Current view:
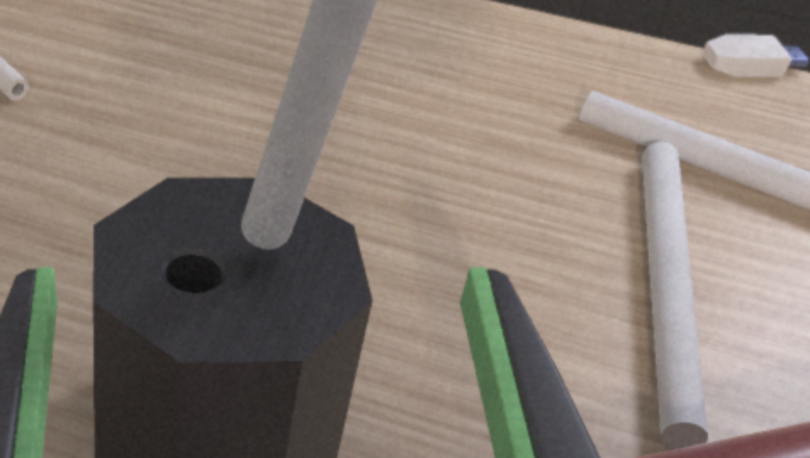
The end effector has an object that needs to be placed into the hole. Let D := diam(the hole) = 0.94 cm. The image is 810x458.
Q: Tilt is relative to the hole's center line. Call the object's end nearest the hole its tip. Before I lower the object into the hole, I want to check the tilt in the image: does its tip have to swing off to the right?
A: Yes
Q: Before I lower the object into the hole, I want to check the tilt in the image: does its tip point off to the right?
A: No
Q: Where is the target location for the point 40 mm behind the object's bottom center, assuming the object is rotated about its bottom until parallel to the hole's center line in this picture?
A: (291, 18)
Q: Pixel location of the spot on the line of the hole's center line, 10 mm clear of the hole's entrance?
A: (197, 224)
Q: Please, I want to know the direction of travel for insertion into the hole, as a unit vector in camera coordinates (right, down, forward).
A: [-0.05, 0.73, 0.69]
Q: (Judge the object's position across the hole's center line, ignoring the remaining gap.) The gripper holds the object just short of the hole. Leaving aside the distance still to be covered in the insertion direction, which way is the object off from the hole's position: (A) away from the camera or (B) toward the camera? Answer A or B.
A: A
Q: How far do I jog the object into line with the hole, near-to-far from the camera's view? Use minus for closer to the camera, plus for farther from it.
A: -6.5 mm
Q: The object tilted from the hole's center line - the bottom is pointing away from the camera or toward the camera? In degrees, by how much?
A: Away, 5 deg
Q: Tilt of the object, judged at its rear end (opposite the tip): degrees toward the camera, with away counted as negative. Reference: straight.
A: 5°
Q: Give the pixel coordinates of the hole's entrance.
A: (193, 270)
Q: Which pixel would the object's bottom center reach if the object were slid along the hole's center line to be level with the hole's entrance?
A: (261, 251)
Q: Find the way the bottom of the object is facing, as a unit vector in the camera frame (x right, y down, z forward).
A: [-0.18, 0.65, 0.74]
